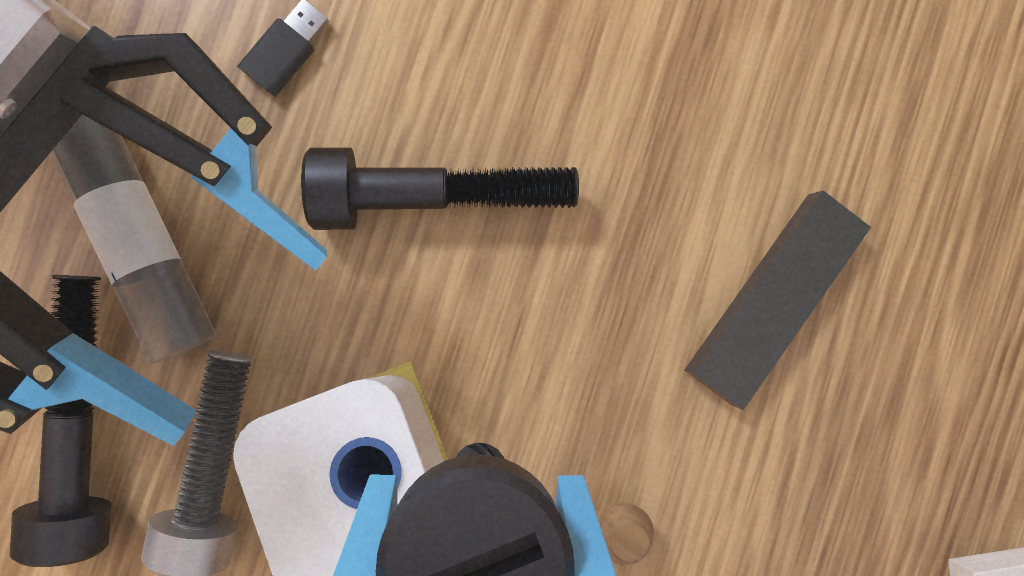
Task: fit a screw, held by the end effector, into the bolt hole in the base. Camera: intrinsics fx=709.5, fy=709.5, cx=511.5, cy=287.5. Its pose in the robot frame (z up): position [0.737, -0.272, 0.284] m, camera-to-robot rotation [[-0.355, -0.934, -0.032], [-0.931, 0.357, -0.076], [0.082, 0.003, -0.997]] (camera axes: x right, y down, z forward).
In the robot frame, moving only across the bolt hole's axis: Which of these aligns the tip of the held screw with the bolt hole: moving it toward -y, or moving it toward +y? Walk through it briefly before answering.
Move to the right ≈ -34.4 mm, along [-0.36, -0.93, 0.04]
Move toward the bottom of the picture ≈ 2.4 mm, along [-0.93, 0.36, 0.10]
y: -34.4 × -0.93 + 2.4 × 0.36 = 32.9 mm
=> +y

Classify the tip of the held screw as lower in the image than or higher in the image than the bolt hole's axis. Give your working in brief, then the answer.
Tip at (479, 469), bolt hole at (365, 473)
Gap along the axis ≈ 8.5 mm
Pushed straight in, it lands at (479, 464)
Its miss has a component of 8.0 px toward the top of the picture
Scale that way ≈ 3.38 px/mm
Offset = 8.0 / 3.38 = 2.4 mm
=> higher

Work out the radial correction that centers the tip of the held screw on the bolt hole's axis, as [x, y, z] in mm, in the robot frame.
[10.2, 32.9, -1.1]

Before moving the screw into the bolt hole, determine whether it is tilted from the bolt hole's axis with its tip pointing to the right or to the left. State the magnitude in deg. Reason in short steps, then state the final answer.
Tip at (479, 469)
50 mm back along its center line: (478, 503)
If it were straight, that would be at (479, 503)
The difference has a component of 0.8 px to the left
At about 4.53 px/mm, that's 0.8 / 4.53 = 0.2 mm
Its rear end leans asin(0.2 / 50) = 0° that way
=> 0°

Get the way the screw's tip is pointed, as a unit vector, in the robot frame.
[-0.11, 0.00, -0.99]

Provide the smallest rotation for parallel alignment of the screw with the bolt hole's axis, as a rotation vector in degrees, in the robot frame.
[0, 0, 0]

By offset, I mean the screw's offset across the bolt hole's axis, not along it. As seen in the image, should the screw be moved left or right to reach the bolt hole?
Left

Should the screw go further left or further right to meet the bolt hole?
left

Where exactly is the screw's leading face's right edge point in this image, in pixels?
(504, 469)

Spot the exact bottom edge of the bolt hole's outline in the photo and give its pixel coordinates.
(364, 501)

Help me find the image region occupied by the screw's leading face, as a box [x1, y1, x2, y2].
[454, 444, 504, 494]

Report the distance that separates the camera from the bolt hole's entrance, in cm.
22.5 cm

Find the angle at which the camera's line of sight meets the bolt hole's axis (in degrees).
13°

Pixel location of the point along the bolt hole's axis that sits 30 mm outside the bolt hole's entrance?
(346, 492)
